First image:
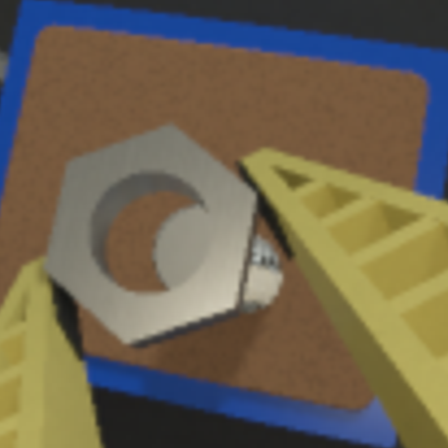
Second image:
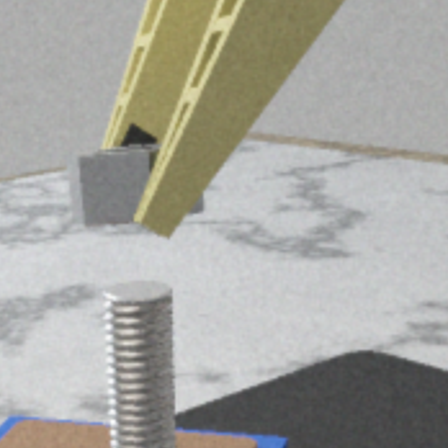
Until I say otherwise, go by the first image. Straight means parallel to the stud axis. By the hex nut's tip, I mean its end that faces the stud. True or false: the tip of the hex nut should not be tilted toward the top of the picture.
False
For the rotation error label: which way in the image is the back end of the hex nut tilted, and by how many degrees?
Right, 6°
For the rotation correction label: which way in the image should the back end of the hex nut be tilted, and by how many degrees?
Left, 6°
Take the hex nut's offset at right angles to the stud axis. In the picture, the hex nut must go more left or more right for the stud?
More right
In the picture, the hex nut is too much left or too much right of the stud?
Too much left
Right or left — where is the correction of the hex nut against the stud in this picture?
Right
